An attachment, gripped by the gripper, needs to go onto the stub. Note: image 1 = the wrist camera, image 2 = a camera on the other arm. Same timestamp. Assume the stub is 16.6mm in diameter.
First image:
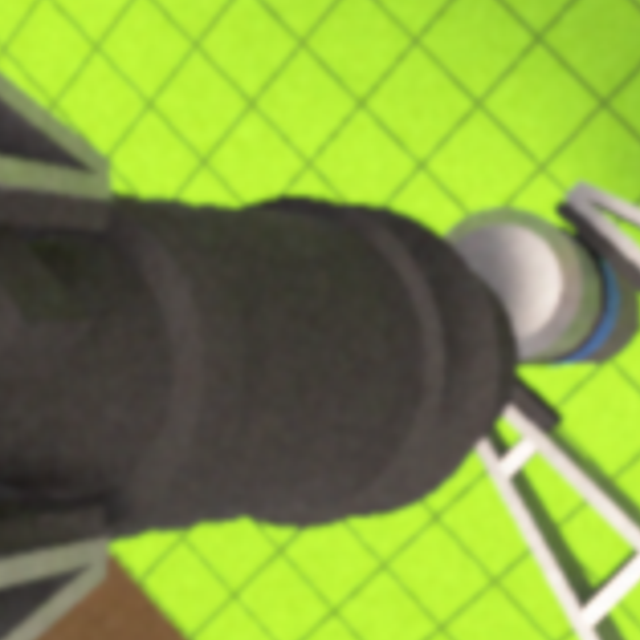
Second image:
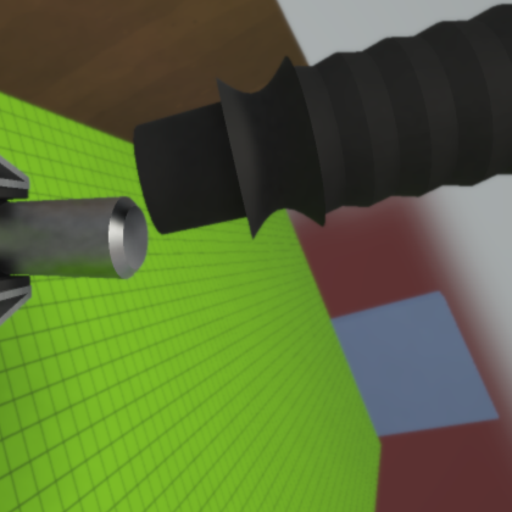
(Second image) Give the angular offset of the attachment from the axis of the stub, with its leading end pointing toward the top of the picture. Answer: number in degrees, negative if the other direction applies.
-11
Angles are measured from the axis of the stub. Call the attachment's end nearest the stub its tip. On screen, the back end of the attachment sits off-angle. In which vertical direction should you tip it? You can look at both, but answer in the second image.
Down
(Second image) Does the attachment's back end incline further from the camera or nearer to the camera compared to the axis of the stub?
further
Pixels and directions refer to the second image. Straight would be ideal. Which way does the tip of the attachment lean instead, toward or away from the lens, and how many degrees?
Toward the lens, 11°
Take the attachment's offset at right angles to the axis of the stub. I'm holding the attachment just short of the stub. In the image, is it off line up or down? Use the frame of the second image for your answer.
up
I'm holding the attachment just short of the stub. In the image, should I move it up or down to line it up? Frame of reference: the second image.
down
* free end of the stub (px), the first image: (499, 282)
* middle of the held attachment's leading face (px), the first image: (422, 358)
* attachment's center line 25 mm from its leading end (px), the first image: (306, 360)
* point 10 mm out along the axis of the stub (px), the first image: (487, 278)
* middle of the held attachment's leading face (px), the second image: (149, 180)
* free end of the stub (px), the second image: (136, 237)
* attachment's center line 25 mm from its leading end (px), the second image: (284, 147)
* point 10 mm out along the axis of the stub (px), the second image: (185, 237)
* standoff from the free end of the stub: 3.0 mm
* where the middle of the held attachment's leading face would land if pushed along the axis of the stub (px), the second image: (135, 181)
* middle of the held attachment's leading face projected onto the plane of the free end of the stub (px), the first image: (427, 358)
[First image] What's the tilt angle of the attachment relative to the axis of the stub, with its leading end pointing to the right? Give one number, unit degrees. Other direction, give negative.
16
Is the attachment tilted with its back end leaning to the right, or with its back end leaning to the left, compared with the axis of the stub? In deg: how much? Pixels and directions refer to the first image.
16 deg left
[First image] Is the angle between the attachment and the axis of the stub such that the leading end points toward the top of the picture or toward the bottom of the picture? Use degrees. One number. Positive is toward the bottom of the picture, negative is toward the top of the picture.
0
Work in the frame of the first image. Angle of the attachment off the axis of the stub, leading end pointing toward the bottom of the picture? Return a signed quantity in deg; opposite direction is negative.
0
